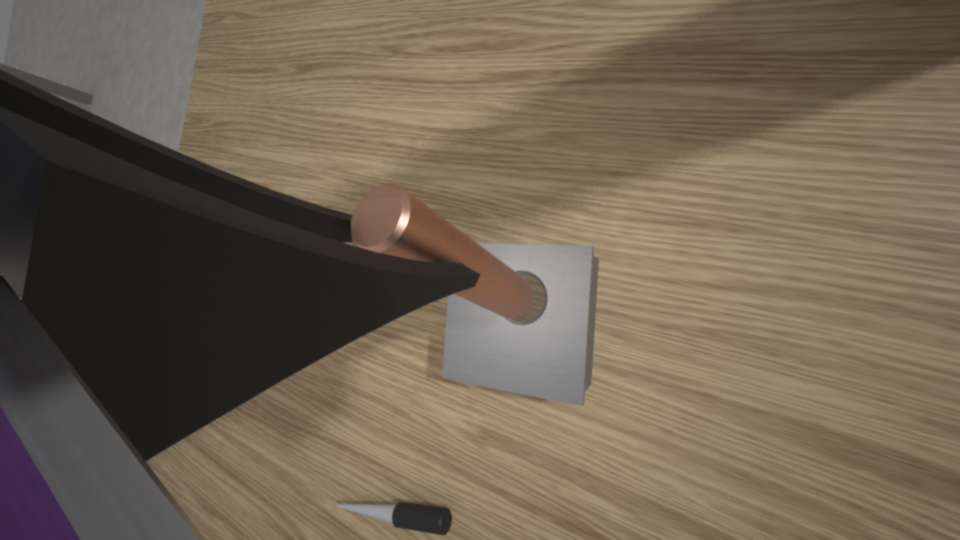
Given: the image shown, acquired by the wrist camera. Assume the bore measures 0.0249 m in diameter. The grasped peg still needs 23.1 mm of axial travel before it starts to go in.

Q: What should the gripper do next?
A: Tilt the grasped peg's tail end 14° toward the bottom of the picture, pivoting on its tip. Shift the grasped peg 4.4 mm to the far side. Then push it straight in.
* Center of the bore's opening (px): (521,297)
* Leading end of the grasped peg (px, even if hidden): (512,296)
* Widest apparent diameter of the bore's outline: 48 px
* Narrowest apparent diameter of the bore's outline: 45 px
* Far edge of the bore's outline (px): (499,298)
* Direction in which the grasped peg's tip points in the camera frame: [0.46, 0.29, 0.84]
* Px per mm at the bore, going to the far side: 1.8
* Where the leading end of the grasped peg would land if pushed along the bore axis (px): (529,296)
